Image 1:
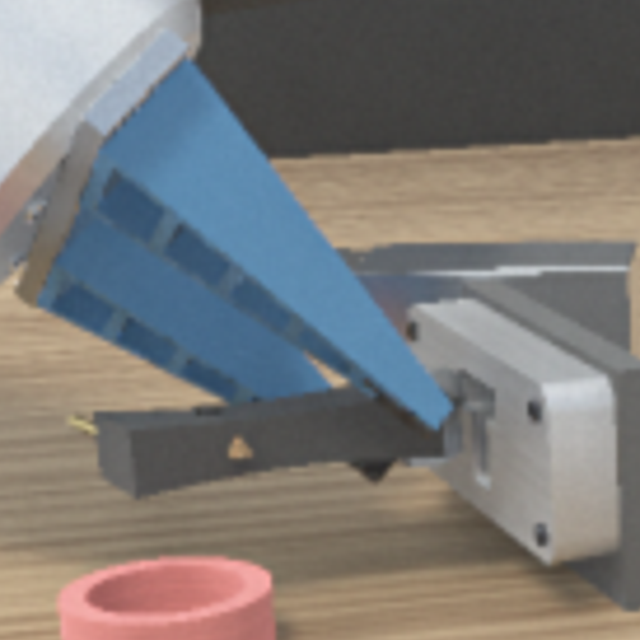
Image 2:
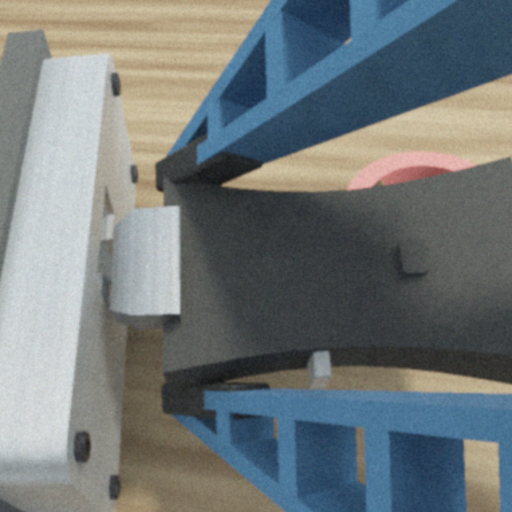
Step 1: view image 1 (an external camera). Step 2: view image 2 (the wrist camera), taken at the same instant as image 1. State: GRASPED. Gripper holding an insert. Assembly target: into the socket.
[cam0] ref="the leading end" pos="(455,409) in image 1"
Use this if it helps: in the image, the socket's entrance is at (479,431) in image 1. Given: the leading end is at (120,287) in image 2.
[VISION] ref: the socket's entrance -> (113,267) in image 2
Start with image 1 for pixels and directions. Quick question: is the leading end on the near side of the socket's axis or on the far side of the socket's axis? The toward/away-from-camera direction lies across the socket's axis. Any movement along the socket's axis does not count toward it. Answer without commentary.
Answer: Far side
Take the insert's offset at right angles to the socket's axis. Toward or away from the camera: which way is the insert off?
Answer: Away from the camera
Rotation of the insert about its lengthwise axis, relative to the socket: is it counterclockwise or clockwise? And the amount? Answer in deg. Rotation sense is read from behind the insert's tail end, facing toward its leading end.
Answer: Counterclockwise, 7.8°
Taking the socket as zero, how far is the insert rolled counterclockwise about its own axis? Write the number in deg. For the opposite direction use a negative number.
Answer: 7.8
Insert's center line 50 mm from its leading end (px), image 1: (209,442)
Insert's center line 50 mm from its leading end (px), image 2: (403,275)
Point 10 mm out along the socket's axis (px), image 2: (164,264)
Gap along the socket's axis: 2.4 mm
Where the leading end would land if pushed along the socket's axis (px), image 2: (107,288)
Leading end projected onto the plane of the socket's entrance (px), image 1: (467,408)
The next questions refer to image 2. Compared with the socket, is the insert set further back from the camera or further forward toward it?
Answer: Further forward
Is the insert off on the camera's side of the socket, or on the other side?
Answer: the camera's side
